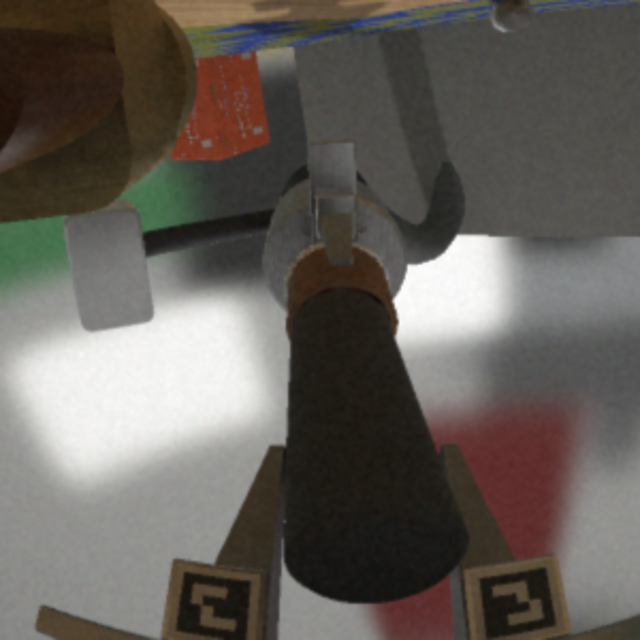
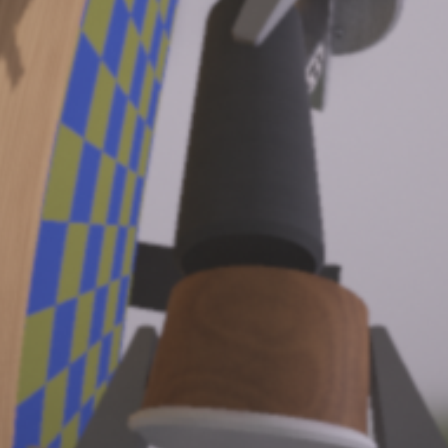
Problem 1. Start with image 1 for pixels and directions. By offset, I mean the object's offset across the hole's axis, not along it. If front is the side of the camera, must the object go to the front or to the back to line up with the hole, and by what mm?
To the back, 5.2 mm.
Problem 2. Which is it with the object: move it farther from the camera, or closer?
Move it farther from the camera, 5.2 mm.
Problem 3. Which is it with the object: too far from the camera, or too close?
Too close to the camera, 5.2 mm.
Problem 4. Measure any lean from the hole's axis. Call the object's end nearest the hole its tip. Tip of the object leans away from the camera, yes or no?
Yes
